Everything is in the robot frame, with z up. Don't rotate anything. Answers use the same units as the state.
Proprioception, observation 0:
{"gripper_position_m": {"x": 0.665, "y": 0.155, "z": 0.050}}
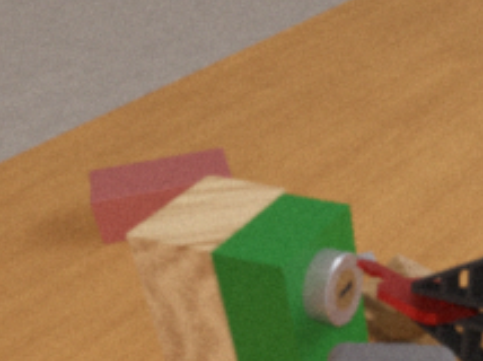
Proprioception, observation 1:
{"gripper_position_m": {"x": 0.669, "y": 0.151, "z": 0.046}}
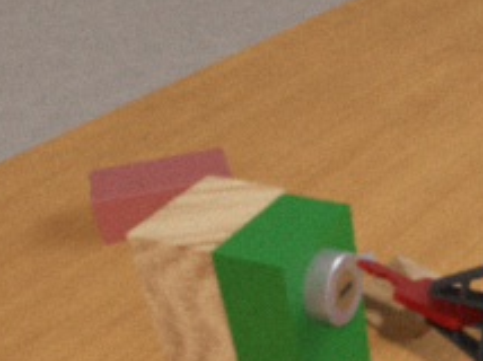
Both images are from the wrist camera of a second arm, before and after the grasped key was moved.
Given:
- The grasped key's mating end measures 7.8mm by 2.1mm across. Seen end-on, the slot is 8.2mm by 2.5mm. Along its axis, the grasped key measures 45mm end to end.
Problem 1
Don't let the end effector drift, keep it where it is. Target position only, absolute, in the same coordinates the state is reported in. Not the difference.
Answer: {"x": 0.669, "y": 0.151, "z": 0.046}
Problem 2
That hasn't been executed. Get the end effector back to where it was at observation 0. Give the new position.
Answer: {"x": 0.665, "y": 0.155, "z": 0.050}
